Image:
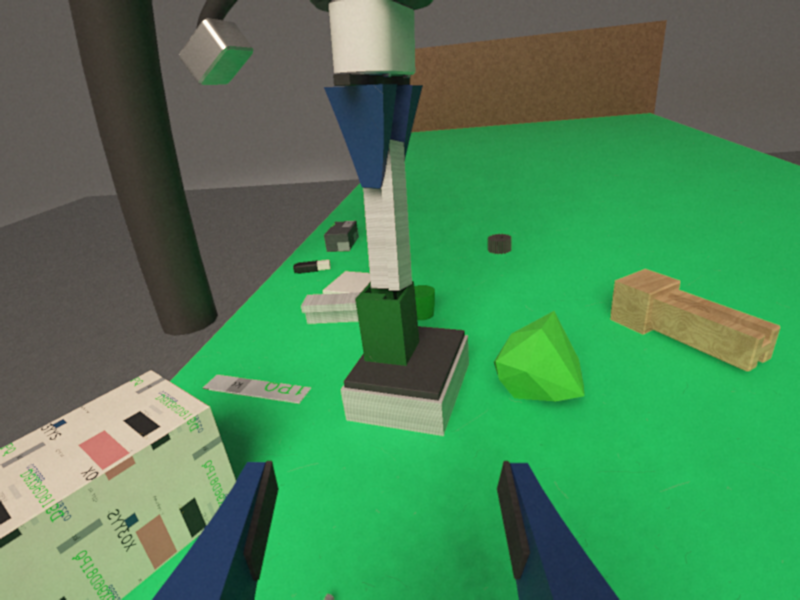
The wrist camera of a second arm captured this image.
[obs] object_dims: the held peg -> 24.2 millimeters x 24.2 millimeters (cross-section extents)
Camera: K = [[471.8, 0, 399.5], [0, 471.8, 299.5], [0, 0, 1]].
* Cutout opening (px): (385, 289)
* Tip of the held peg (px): (389, 286)
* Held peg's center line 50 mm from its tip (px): (384, 214)
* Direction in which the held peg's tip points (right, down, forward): [0.07, 0.98, 0.21]
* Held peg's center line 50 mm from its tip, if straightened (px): (381, 217)
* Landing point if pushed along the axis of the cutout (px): (390, 290)
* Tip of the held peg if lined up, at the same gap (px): (384, 286)
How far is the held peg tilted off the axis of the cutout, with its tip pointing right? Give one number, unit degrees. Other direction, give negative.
-3
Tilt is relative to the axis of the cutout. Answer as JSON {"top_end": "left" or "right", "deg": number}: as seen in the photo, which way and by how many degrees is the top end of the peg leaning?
{"top_end": "right", "deg": 3}
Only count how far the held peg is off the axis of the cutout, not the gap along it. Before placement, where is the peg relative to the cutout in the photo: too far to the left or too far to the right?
It's too far to the right.
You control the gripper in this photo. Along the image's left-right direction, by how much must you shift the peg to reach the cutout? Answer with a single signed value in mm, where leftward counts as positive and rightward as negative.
+3.5 mm
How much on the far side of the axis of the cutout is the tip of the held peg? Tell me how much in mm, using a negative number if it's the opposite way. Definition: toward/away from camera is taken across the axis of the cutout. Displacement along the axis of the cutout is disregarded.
-1.6
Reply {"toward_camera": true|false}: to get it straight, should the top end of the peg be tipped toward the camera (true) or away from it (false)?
{"toward_camera": true}
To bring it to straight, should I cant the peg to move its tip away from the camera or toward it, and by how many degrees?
Tip away from the camera, 14°
